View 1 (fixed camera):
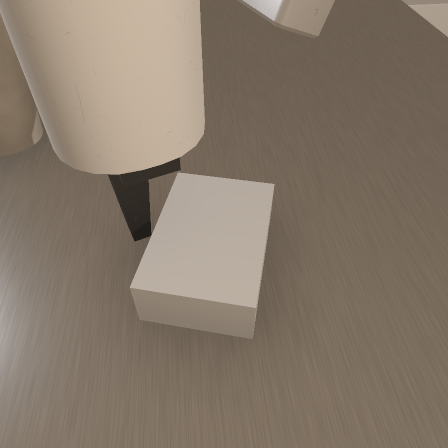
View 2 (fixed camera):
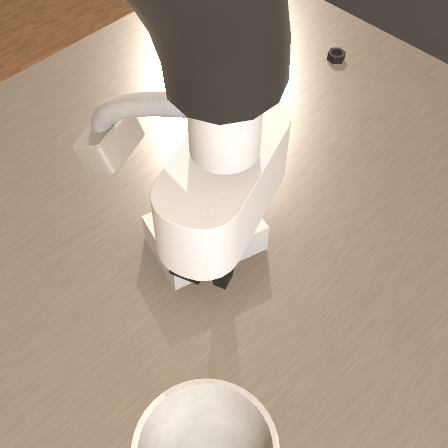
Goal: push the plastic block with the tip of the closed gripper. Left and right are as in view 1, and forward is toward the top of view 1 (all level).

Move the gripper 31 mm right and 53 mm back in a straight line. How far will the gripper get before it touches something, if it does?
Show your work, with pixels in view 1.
Path of the gripper's tip: (139, 232) to (190, 317)
Height above the table: 9 mm to 9 mm
After 9 mm, a finger hits the plastic block at (156, 225).
Answer: About 9 mm
